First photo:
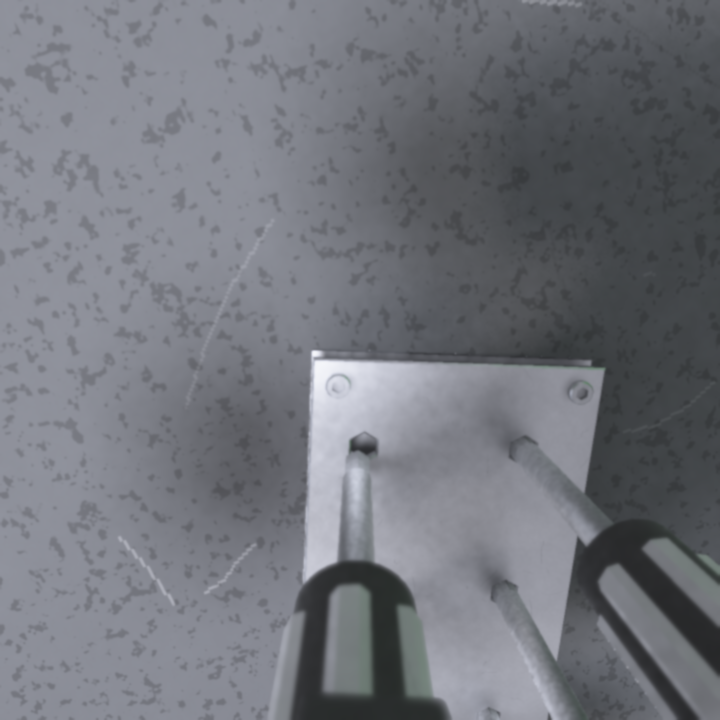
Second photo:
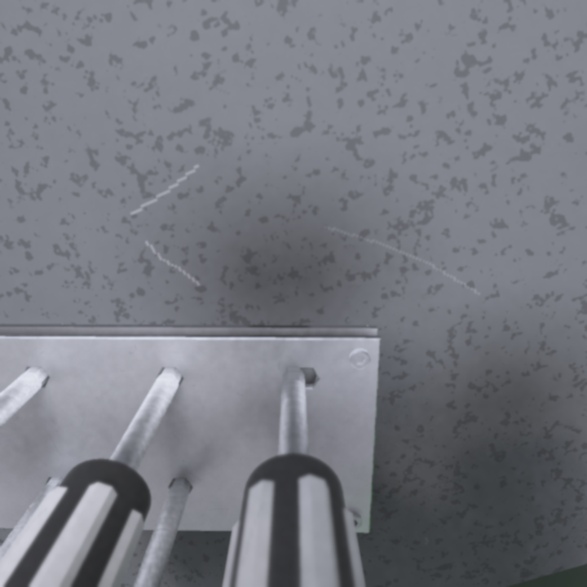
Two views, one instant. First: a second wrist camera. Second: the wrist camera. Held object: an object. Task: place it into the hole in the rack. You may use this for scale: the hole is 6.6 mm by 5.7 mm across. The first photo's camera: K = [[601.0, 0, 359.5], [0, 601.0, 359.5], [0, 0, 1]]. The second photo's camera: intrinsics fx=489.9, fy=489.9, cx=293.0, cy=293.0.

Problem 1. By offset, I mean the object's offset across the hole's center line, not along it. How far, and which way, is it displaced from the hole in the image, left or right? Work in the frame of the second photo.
3.4 mm left
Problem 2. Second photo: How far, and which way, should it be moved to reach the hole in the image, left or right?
3.4 mm right
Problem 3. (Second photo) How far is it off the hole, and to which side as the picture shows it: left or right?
3.4 mm to the left
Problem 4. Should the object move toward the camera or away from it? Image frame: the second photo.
away
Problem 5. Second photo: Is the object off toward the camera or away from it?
toward
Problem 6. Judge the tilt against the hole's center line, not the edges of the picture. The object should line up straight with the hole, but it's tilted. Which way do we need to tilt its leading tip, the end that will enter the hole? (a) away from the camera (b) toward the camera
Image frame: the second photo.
b
